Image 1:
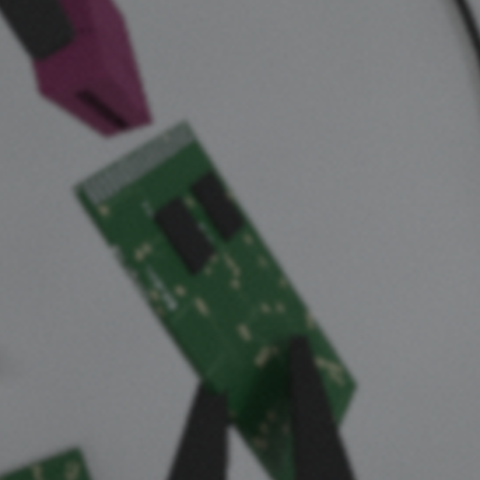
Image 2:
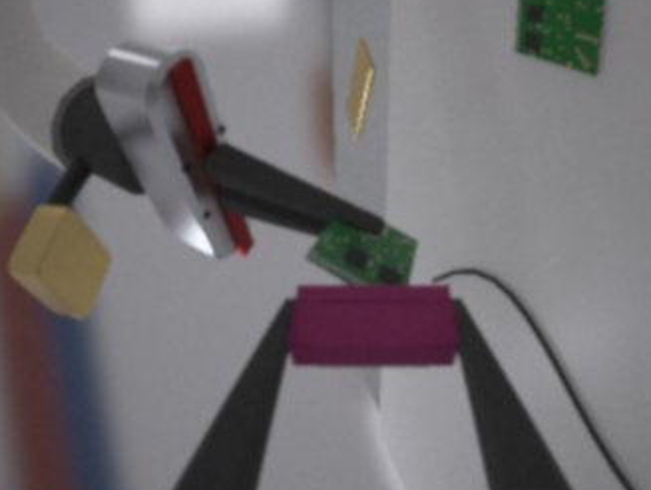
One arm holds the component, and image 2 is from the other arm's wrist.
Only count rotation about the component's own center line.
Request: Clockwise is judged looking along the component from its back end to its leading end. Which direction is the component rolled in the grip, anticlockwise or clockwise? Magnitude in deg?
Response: Anticlockwise, 23 degrees
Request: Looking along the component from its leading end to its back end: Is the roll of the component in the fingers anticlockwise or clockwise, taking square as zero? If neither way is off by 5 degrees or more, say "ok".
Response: Clockwise
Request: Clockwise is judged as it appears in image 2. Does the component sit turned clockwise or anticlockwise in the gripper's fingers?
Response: Clockwise
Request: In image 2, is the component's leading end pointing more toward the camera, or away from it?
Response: Toward
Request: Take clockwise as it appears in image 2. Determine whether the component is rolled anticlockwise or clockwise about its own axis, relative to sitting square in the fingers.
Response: Clockwise
